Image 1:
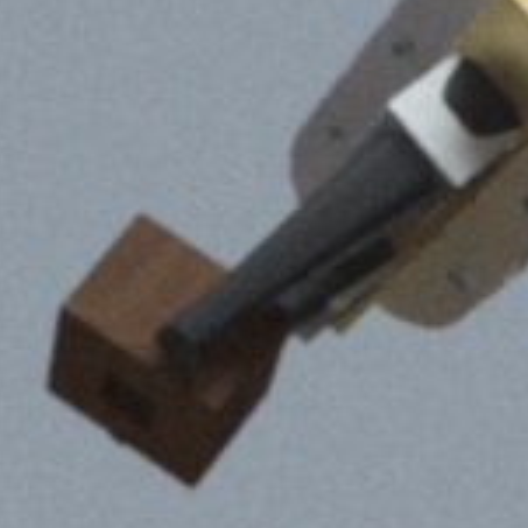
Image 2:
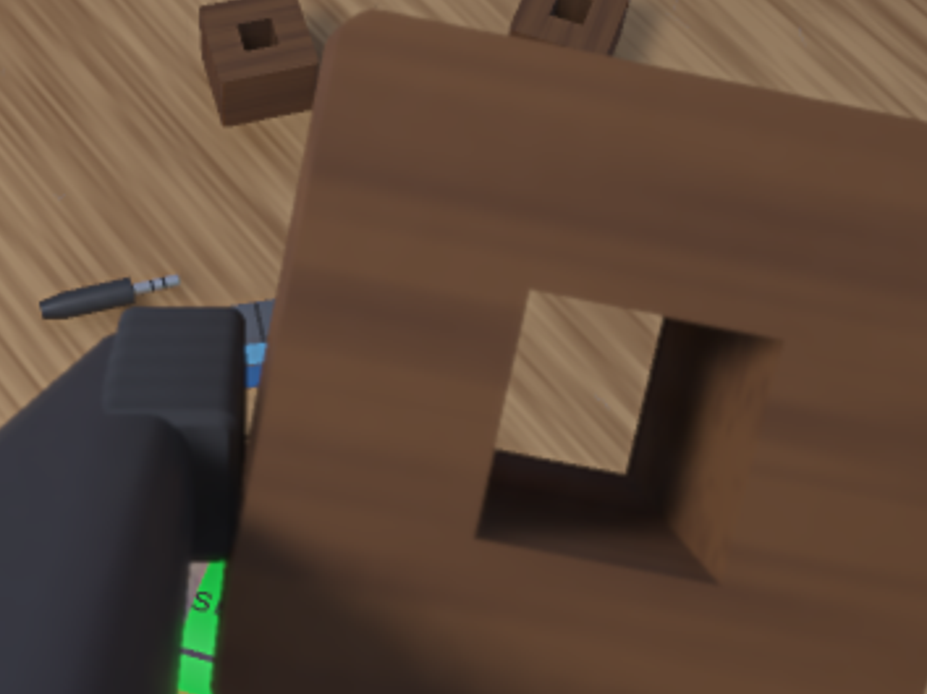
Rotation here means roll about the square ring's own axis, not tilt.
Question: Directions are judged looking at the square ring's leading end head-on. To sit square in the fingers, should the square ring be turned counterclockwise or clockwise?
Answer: Clockwise

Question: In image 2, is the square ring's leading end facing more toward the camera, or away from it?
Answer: Away
